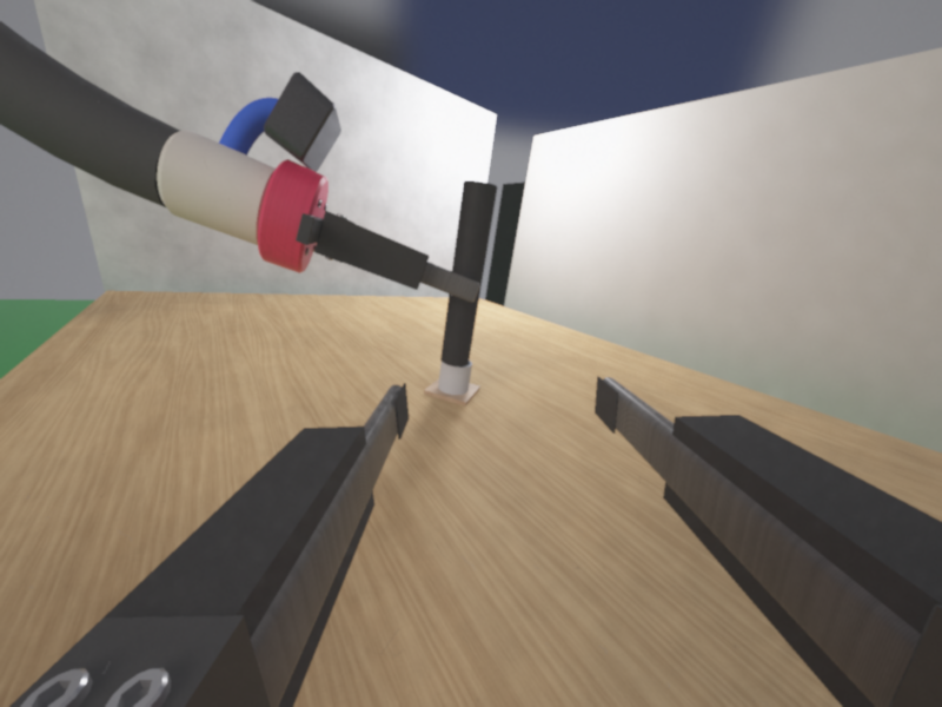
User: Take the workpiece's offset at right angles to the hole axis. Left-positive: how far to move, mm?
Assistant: -2 mm
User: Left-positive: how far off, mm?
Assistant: 2 mm
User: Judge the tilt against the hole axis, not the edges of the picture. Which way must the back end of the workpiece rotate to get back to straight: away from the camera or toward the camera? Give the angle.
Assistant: Away from the camera, 3°
